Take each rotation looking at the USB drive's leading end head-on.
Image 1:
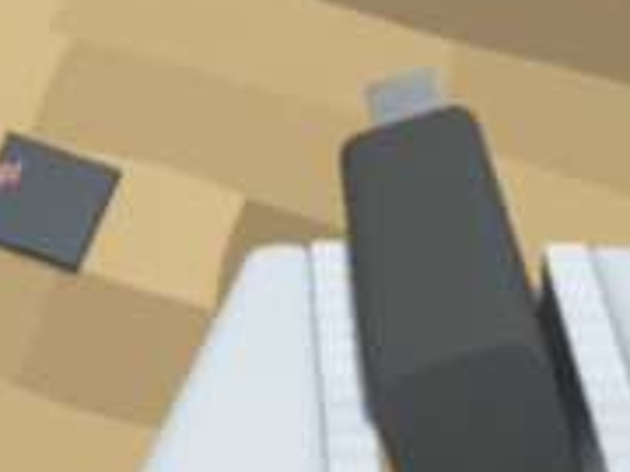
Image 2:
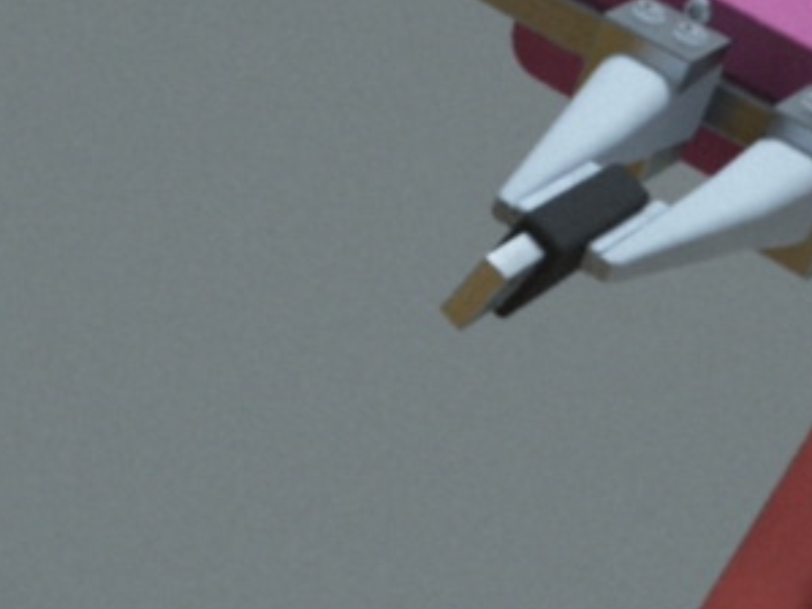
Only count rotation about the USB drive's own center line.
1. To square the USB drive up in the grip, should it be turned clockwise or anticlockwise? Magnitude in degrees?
Anticlockwise, 18.7 deg
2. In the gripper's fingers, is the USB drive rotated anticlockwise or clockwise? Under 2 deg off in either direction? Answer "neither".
Clockwise
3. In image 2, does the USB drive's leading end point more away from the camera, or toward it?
Toward
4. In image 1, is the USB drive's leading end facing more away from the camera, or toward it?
Away
